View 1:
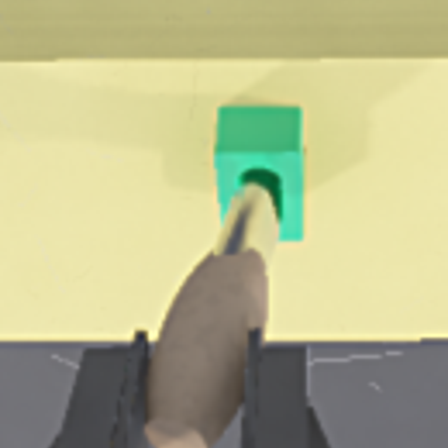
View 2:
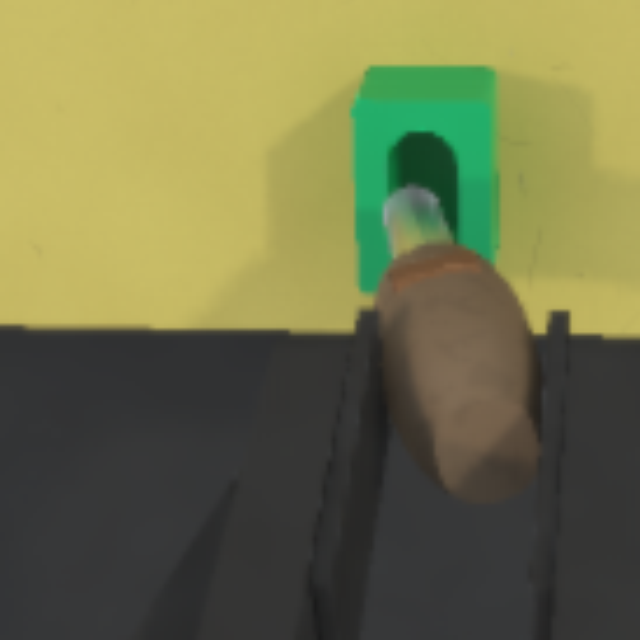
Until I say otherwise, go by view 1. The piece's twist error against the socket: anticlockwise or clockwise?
The twist error is anticlockwise.
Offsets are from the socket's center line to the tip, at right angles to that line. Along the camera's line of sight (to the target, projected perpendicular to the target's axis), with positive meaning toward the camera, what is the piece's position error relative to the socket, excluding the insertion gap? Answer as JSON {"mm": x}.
{"mm": 2}
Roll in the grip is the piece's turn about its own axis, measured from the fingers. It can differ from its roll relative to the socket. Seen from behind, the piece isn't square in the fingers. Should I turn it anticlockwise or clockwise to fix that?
clockwise
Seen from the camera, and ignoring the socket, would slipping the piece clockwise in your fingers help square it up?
Yes
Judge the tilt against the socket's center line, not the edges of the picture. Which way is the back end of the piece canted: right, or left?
It's canted left.
